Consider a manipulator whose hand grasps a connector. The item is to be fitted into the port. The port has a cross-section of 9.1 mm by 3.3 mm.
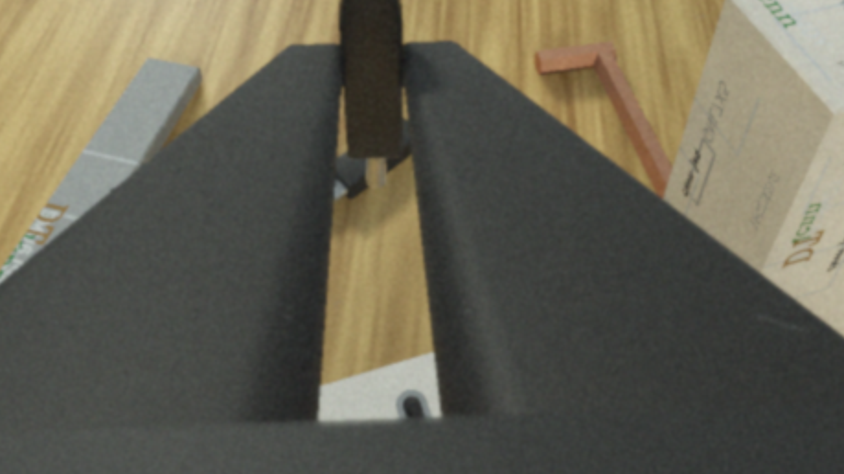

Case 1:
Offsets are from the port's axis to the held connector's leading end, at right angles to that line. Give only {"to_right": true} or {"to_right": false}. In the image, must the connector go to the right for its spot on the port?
{"to_right": true}
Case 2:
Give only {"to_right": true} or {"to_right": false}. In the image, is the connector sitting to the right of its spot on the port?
{"to_right": false}
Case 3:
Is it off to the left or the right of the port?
left
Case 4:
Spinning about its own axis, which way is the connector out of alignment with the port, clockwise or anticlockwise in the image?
It's out clockwise.
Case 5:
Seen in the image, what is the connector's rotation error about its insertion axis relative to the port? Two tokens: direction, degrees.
clockwise 15
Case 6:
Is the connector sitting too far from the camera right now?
Yes
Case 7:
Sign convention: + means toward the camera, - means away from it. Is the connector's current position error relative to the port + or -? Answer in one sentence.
The error is -.
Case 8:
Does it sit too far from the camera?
Yes.
